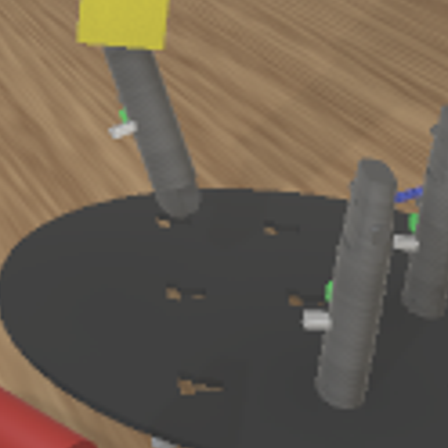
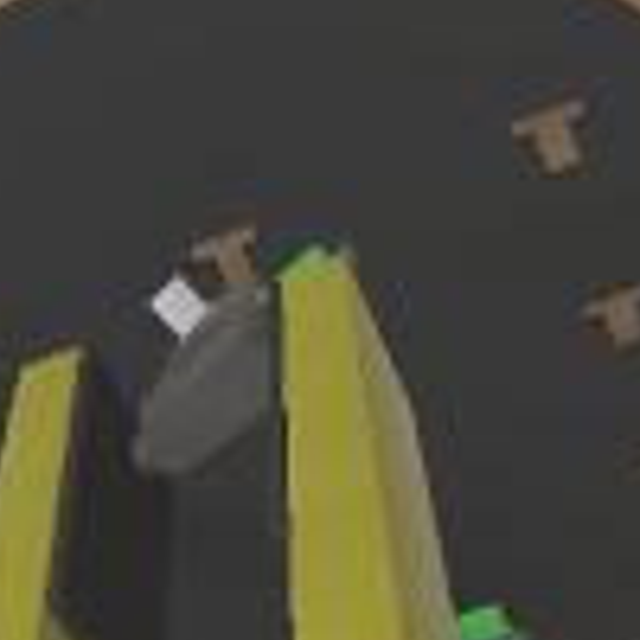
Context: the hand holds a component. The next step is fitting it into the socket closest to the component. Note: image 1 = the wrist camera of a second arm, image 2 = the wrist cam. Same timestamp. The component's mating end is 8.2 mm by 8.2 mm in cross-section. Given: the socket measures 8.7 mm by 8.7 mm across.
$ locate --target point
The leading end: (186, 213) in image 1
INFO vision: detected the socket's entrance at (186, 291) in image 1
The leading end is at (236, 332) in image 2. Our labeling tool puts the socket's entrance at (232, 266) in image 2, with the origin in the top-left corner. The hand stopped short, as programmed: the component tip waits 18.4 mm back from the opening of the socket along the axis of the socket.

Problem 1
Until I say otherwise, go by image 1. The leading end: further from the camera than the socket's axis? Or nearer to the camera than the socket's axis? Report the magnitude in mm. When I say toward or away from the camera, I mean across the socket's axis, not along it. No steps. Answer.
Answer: Further, 1.3 mm
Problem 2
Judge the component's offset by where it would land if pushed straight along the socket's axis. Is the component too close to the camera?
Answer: No.
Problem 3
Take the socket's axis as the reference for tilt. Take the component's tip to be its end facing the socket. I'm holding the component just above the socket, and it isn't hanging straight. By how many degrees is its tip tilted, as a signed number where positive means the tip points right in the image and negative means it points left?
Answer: 25.2°
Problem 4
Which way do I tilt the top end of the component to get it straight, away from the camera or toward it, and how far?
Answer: Toward the camera, 6.6 degrees
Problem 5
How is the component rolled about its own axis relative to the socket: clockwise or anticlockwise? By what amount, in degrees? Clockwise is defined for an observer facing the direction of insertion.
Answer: Anticlockwise, 18.4°
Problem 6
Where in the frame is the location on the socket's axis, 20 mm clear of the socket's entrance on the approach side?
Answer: (195, 210)
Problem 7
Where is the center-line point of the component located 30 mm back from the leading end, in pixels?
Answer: (140, 87)
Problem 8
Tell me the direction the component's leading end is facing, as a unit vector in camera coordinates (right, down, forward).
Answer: [0.32, 0.93, 0.18]
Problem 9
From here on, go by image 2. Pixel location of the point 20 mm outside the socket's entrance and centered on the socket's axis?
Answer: (230, 356)
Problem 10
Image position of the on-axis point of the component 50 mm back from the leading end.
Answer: (214, 399)
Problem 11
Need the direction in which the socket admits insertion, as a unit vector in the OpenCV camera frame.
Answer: [-0.01, -0.56, 0.83]
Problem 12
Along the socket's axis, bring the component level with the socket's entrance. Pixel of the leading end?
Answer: (237, 250)
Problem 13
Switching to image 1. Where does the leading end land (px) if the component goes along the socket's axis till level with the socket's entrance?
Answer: (177, 288)
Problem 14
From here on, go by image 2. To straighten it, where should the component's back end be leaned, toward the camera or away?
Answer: It should be leaned away from the camera.
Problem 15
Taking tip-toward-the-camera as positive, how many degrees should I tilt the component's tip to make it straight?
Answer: 25.9 degrees
